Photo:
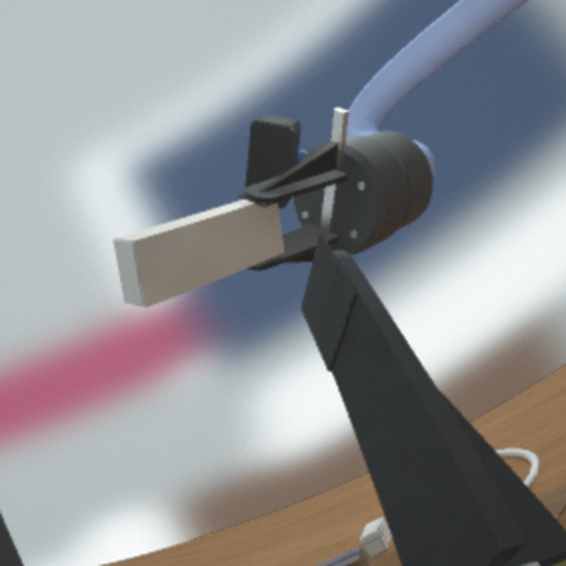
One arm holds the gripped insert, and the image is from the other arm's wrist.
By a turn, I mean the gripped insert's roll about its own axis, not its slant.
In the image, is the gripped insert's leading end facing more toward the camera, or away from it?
toward
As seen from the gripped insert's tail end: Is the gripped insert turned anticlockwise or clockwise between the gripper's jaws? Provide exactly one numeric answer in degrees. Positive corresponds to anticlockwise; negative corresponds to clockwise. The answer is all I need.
-19
